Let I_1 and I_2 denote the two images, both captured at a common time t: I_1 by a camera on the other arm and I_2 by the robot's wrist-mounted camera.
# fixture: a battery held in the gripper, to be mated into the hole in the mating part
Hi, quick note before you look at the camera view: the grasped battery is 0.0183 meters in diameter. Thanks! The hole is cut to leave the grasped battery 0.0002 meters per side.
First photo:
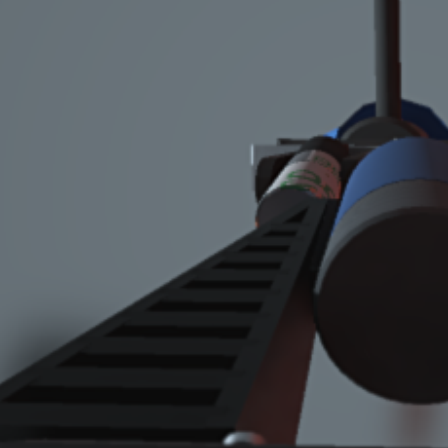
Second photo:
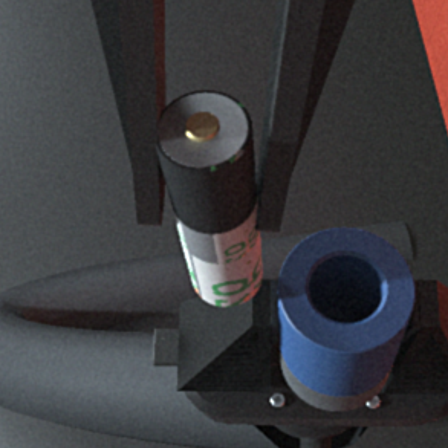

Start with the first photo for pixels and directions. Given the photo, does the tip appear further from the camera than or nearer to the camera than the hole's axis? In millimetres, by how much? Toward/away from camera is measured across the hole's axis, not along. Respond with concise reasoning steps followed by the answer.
The first photo: tip at [291, 221], hole at [415, 207]
The second photo: tip at [227, 274], hole at [346, 287]
Let g be the gap along the axis, d the offset away from the first photo's camera, and s the offset to the right in the first photo
s ≈ -28.4 mm
In the first photo it looks -1.6 mm out along the axis: 0.29 g - 0.91 d - 0.3 s = -1.6
In the second photo it looks -2.0 mm out along the axis: 0.4 g + 0.83 d + 0.39 s = -2.0
Solving: g = -0.2 mm, d = 11.0 mm
=> further, 11.0 mm
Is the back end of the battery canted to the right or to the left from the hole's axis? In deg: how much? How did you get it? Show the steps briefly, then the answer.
Tip at [291, 221]
50 mm back along its center line: [318, 172]
If it were straight, that would be at [317, 172]
The difference has a component of 0.5 px to the right
At about 3.15 px/mm, that's 0.5 / 3.15 = 0.2 mm
Its back end leans asin(0.2 / 50) = 0° that way
=> 0°
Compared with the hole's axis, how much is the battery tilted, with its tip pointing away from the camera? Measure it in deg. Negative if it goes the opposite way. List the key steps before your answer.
Tip at [291, 221]
50 mm back along its center line: [318, 172]
If it were straight, that would be at [317, 172]
The difference has a component of 0.2 px nearer to the camera
At about 3.02 px/mm, that's 0.2 / 3.02 = 0.1 mm
Its back end leans asin(0.1 / 50) = 0° that way
=> 0
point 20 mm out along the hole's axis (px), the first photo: [414, 185]
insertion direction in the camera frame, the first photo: [-0.02, 0.28, -0.96]
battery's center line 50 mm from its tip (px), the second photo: [210, 171]
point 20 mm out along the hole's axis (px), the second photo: [351, 252]
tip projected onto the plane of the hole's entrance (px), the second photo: [227, 274]
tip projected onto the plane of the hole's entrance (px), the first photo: [291, 221]
